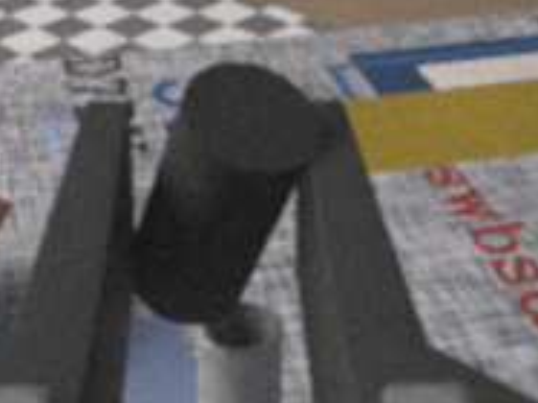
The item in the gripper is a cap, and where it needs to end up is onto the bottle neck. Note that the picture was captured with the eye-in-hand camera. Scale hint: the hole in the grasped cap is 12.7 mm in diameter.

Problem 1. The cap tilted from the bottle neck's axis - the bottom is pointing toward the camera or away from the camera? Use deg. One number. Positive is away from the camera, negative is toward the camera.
20
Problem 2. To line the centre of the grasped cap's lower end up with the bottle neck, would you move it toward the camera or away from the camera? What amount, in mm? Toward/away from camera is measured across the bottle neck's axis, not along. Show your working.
Bottom at (185, 270), bottle neck at (240, 324)
Gap along the axis ≈ 8.8 mm
Pushed straight on, it lands at (187, 327)
Its miss has a component of 2.4 px toward the camera
Scale that way ≈ 5.2 px/mm
Offset = 2.4 / 5.2 = 0.5 mm
Answer: 0.5 mm away
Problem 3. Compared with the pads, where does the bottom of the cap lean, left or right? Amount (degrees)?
15° left
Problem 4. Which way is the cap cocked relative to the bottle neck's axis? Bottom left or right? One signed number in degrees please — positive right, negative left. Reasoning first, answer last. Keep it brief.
Bottom at (185, 270)
30 mm back along its center line: (248, 119)
If it were straight, that would be at (180, 56)
The difference has a component of 66.9 px right
At about 8.81 px/mm, that's 66.9 / 8.81 = 7.6 mm
Its tail end leans asin(7.6 / 30) = 15° that way, so its bottom points left
Answer: -15
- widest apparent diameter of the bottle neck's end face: 85 px
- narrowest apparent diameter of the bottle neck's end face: 58 px
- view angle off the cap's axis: 35°
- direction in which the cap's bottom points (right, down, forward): [-0.24, 0.74, 0.62]
